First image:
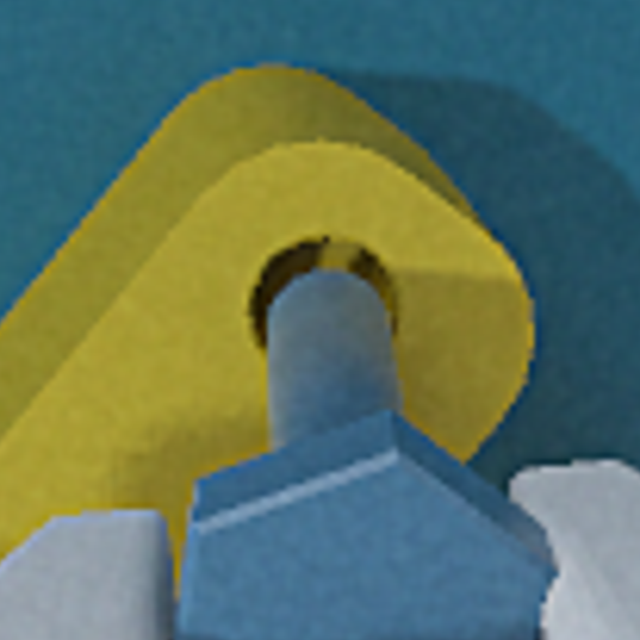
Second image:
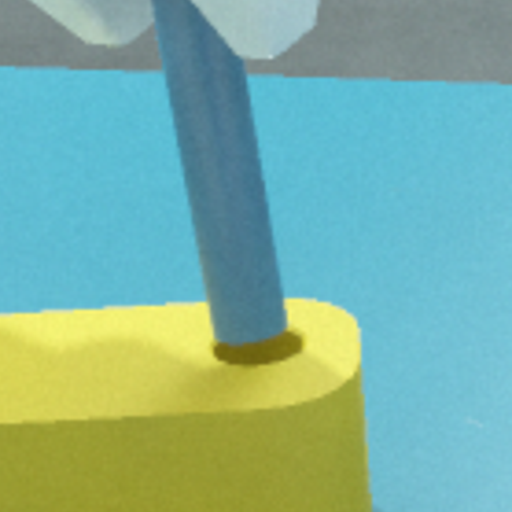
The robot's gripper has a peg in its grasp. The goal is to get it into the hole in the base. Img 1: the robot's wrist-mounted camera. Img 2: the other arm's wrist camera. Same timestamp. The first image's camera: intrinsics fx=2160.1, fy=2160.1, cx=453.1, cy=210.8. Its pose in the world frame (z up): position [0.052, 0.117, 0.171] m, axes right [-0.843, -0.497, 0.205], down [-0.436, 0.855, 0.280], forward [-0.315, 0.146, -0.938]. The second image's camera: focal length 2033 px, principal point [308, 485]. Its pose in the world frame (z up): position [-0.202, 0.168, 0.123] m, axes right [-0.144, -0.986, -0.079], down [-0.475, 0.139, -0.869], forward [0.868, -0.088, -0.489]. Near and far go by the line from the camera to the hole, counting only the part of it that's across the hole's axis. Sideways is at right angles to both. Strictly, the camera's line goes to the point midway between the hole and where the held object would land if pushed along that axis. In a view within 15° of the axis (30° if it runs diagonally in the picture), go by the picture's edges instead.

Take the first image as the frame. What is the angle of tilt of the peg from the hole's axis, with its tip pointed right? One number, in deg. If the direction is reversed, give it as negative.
6
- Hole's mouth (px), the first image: [324, 308]
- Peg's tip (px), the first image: [328, 327]
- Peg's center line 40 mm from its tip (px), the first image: [353, 581]
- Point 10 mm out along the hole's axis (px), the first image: [346, 355]
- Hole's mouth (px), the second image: [258, 343]
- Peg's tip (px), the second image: [250, 329]
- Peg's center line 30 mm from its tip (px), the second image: [204, 67]
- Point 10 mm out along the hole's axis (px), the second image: [250, 262]
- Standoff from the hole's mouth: 2.0 mm
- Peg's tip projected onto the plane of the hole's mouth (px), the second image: [252, 345]
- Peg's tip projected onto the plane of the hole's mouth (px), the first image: [323, 317]
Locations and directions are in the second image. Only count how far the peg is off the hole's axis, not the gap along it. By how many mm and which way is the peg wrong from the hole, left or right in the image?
0.7 mm left
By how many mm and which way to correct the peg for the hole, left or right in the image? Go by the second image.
0.7 mm right
